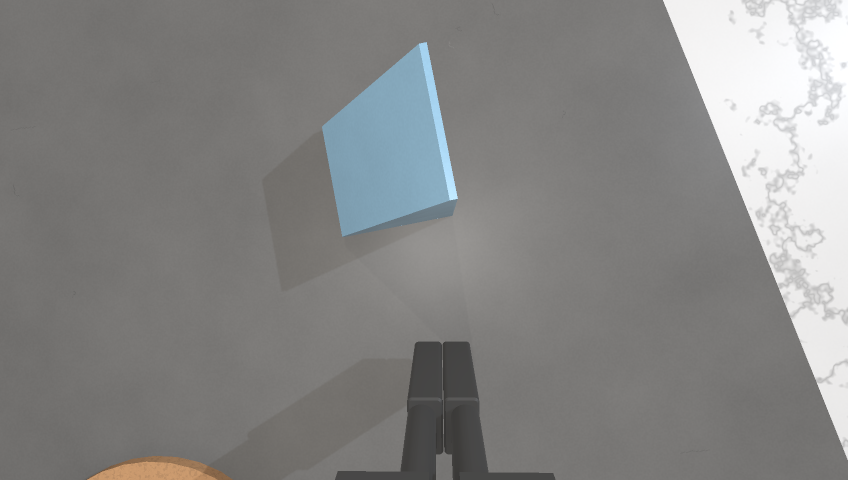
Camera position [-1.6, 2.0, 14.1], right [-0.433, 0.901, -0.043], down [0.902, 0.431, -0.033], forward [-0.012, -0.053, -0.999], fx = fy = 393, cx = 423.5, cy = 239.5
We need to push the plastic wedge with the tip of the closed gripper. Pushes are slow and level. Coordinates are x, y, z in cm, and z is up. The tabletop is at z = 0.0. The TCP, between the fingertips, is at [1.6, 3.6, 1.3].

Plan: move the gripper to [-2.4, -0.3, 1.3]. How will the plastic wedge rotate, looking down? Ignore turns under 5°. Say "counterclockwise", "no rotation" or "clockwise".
clockwise

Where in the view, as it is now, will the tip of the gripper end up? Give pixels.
[387, 200]

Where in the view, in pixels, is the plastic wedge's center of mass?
[398, 158]

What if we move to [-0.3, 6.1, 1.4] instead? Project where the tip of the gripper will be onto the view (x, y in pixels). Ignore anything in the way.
[538, 345]
